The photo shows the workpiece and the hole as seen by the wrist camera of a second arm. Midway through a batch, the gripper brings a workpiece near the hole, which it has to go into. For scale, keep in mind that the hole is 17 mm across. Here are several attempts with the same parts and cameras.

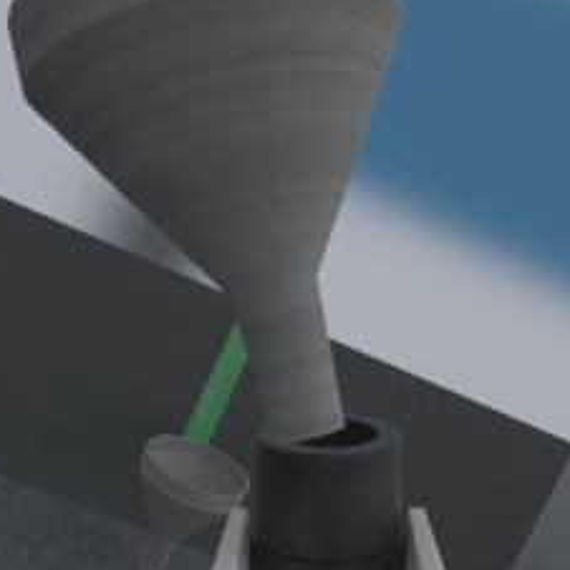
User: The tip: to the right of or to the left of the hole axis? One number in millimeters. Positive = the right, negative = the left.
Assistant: -3.2
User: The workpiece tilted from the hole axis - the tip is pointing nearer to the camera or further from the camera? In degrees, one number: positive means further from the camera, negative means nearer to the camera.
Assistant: -11
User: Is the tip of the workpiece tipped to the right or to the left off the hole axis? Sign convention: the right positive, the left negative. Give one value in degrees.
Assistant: 15
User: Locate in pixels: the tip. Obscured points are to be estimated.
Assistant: (309, 434)
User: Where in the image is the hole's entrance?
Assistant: (329, 432)
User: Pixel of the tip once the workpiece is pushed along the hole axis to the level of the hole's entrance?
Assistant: (309, 464)

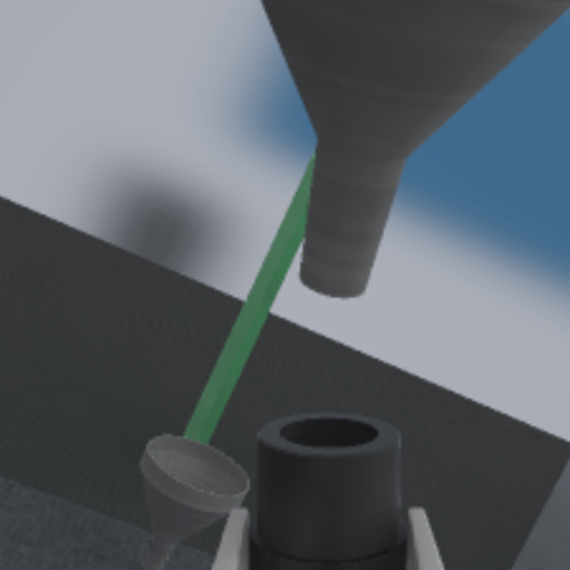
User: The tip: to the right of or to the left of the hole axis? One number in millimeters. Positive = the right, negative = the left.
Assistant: 0.2
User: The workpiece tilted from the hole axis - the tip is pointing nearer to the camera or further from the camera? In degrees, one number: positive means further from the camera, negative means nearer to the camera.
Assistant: 18
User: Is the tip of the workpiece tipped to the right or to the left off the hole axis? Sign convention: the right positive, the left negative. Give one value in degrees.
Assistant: -11
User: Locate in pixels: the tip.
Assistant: (332, 282)
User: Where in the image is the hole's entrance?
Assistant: (329, 432)
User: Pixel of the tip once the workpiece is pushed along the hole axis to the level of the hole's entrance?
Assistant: (330, 441)

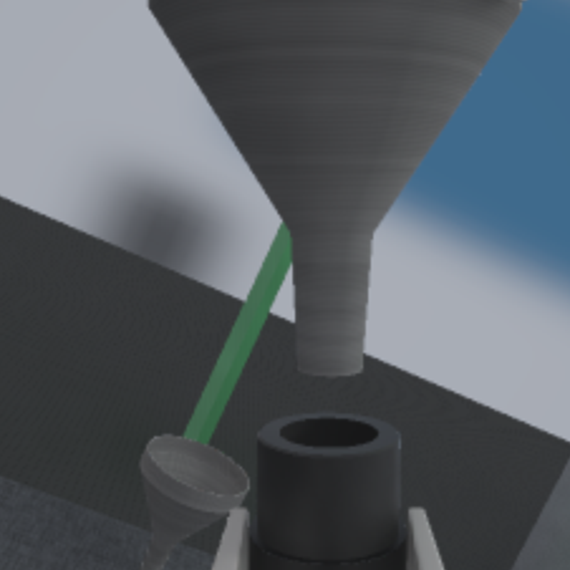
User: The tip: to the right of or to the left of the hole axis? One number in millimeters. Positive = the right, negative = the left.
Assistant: 0.0
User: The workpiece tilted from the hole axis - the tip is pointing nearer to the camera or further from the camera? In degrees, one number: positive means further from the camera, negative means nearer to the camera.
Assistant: 0
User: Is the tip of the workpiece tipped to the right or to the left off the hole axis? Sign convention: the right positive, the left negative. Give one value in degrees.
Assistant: 0
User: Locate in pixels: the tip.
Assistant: (329, 368)
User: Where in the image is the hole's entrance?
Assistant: (329, 432)
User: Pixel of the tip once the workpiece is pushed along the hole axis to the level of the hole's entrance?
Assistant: (329, 432)

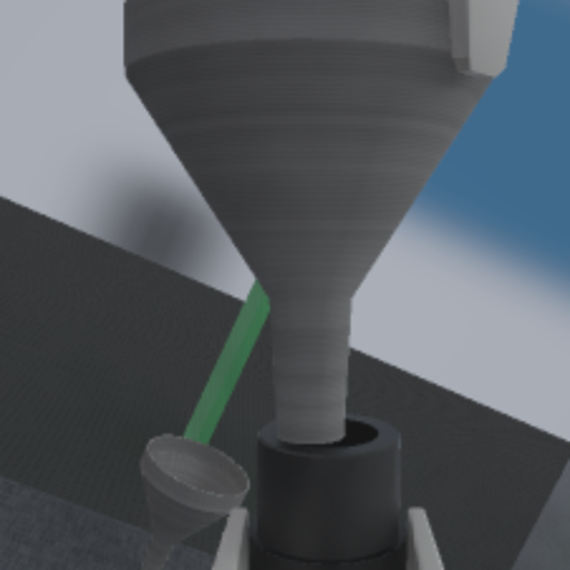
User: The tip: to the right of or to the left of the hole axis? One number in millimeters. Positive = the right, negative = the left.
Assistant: -3.1
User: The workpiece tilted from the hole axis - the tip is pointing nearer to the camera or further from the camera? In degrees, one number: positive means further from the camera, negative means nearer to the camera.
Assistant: -4
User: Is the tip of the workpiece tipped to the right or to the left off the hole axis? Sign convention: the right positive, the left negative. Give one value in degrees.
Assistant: 1
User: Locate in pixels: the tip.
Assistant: (310, 435)
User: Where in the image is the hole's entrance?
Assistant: (329, 432)
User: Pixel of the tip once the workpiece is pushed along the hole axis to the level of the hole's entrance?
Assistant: (310, 438)

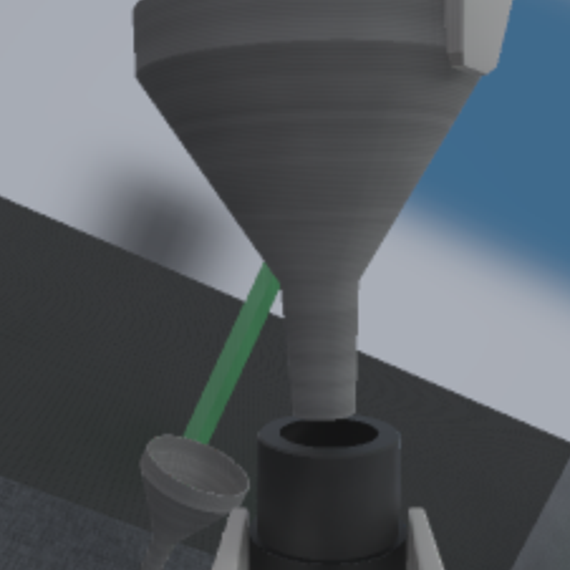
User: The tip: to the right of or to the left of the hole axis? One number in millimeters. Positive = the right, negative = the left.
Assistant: -0.9
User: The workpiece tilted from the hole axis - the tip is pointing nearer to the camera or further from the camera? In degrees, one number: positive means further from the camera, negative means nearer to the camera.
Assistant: -2
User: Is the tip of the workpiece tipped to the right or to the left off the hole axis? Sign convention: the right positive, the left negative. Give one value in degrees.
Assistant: 3
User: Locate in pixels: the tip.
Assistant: (324, 412)
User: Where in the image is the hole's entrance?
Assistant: (329, 432)
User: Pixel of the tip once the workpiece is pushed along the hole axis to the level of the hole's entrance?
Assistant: (323, 424)

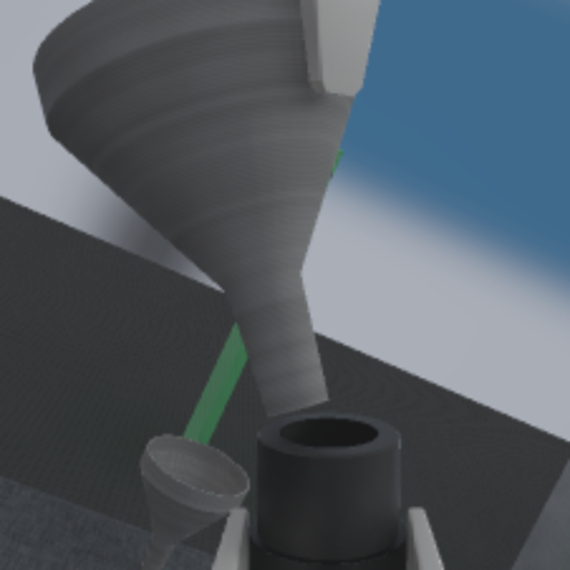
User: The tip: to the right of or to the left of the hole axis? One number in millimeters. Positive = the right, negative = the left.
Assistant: -5.3
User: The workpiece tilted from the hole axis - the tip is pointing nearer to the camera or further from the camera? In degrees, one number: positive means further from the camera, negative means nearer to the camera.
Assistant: -13
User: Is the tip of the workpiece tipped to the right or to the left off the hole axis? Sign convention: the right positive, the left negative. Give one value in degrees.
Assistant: 16
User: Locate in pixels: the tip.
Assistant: (298, 408)
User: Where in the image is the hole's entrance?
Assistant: (329, 432)
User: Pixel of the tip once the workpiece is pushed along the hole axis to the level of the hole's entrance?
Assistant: (298, 424)

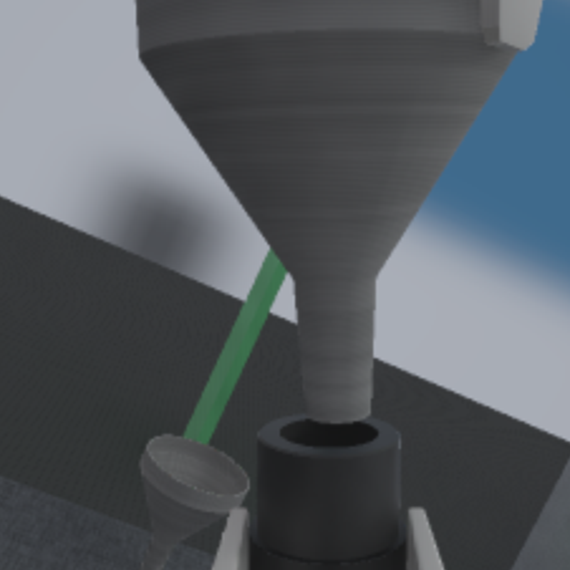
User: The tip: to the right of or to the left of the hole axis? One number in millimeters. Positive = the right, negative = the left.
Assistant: 1.5
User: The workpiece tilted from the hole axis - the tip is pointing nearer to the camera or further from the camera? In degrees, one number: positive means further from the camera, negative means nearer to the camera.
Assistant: 2
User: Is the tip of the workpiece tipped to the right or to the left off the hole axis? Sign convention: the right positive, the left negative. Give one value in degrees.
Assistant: 2
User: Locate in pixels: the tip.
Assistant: (338, 412)
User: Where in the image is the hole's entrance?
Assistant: (329, 432)
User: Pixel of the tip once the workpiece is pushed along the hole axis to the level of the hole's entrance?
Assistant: (337, 435)

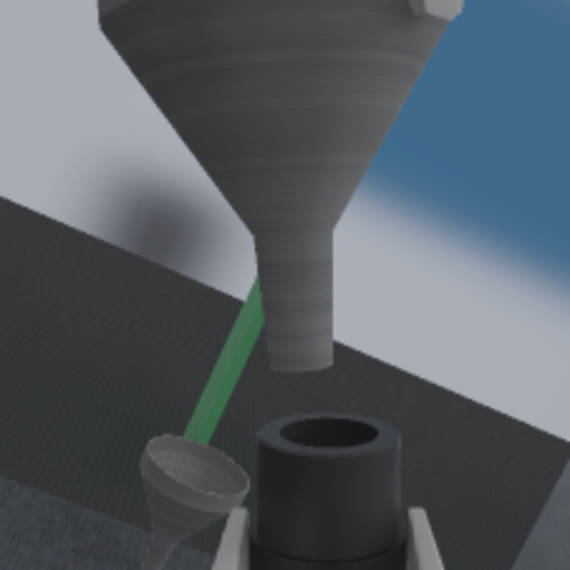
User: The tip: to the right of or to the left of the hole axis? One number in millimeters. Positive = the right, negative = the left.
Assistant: -4.9
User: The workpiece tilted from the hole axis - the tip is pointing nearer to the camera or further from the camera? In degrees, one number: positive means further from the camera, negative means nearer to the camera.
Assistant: -2
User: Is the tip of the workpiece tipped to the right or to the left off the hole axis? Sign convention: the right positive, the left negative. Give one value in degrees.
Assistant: 4
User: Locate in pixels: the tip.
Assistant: (301, 365)
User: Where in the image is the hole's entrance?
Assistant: (329, 432)
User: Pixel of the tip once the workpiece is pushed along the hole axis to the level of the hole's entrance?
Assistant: (300, 424)
